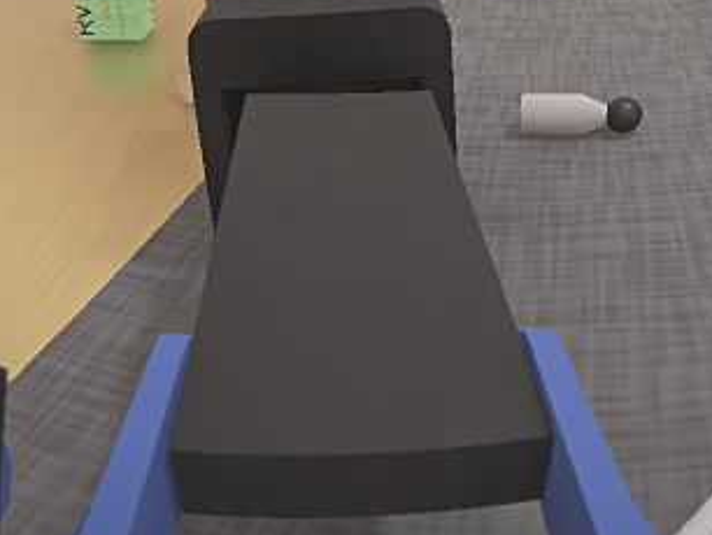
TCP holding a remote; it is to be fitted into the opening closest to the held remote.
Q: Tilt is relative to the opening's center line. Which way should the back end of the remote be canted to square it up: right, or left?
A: It should be canted left.
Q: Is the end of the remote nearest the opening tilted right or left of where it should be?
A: left
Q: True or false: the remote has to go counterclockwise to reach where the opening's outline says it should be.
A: True.
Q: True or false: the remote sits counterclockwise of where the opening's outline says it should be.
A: False.
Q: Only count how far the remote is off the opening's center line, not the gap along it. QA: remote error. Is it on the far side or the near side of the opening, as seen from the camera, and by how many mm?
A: Near side, 5.5 mm
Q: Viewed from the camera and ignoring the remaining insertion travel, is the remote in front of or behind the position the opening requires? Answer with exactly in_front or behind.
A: in_front
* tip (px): [339, 118]
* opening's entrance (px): [325, 121]
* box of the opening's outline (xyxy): [223, 80, 425, 157]
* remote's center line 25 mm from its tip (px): [342, 162]
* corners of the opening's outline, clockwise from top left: [223, 92], [421, 80], [425, 146], [232, 157]
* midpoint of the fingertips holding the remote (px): [357, 361]
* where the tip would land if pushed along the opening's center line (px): [339, 103]
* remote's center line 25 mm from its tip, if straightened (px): [338, 162]
